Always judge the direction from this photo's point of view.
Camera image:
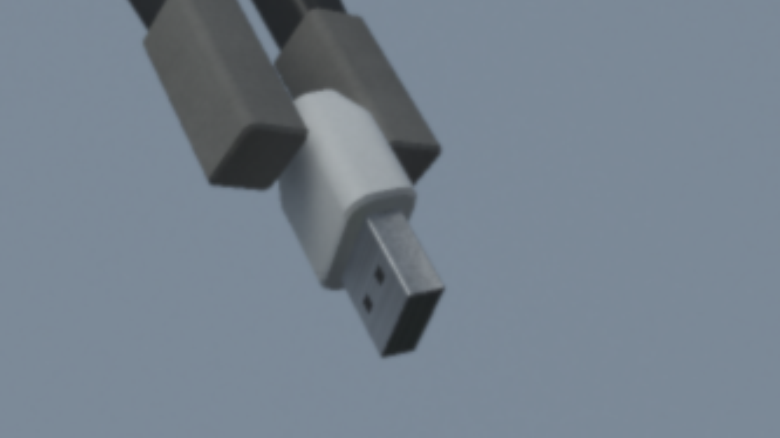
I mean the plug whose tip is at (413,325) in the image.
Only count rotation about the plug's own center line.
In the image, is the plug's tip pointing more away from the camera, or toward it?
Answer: toward
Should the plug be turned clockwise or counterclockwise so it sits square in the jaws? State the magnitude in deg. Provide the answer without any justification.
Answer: clockwise, 21°
